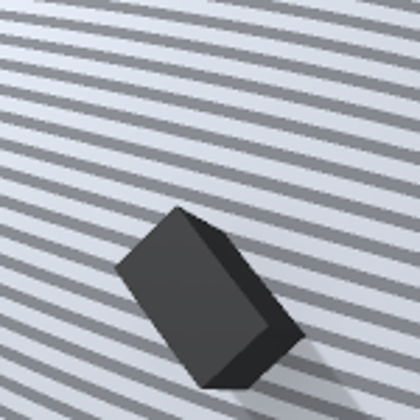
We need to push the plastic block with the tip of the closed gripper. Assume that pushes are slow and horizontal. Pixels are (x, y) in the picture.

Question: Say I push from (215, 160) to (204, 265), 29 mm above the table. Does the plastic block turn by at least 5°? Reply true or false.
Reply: true
